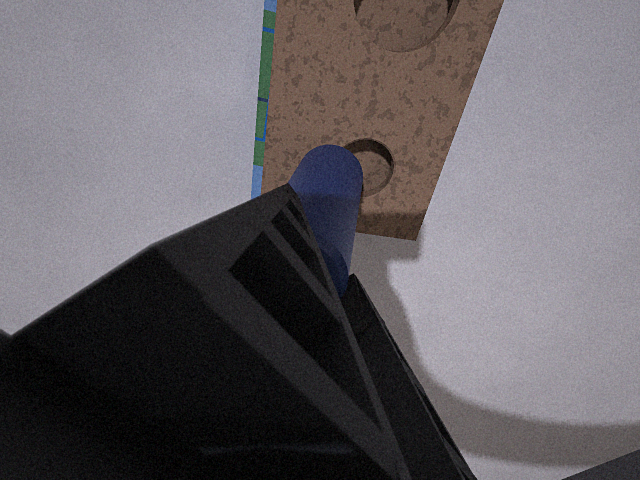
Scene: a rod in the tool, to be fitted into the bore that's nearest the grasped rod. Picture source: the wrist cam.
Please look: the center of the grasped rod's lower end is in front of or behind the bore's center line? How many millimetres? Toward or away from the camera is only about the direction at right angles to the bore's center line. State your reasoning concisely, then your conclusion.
Tip at (330, 175), bore at (363, 170)
Gap along the axis ≈ 13.6 mm
Pushed straight in, it lands at (329, 164)
Its miss has a component of 12.8 px toward the viewer
Scale that way ≈ 1.98 px/mm
Offset = 12.8 / 1.98 = 6.5 mm
So: 6.5 mm in front
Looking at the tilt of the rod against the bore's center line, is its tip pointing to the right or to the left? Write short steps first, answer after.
Tip at (330, 175)
30 mm back along its center line: (320, 204)
If it were straight, that would be at (333, 206)
The difference has a component of 12.5 px to the left
At about 2.67 px/mm, that's 12.5 / 2.67 = 4.7 mm
Its rear end leans asin(4.7 / 30) = 9° that way, so its tip points to the right
So: Right
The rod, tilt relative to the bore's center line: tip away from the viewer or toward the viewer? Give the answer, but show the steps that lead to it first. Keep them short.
Tip at (330, 175)
30 mm back along its center line: (320, 204)
If it were straight, that would be at (333, 206)
The difference has a component of 4.0 px toward the viewer
At about 2.41 px/mm, that's 4.0 / 2.41 = 1.7 mm
Its rear end leans asin(1.7 / 30) = 3° that way, so its tip points away from the viewer
So: Away
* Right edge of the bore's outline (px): (393, 163)
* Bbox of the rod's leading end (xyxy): [303, 147, 358, 200]
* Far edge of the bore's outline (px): (368, 197)
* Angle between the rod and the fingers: 12 deg
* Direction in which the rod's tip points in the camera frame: [0.16, -0.51, 0.85]
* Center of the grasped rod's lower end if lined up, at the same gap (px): (367, 181)
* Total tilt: 9 deg
